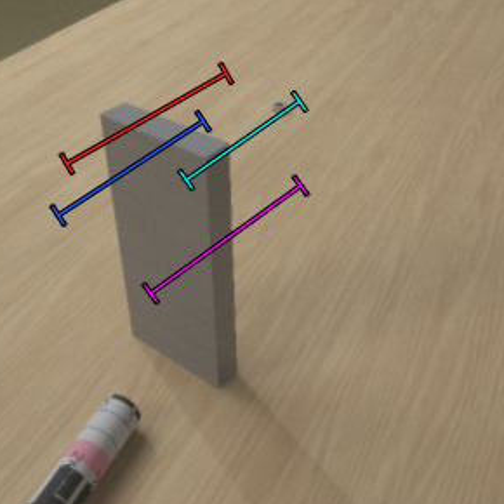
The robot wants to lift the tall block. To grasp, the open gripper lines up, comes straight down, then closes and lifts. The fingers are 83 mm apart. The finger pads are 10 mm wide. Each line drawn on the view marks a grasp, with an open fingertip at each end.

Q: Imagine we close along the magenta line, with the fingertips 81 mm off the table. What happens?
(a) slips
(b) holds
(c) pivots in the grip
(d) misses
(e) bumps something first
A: b
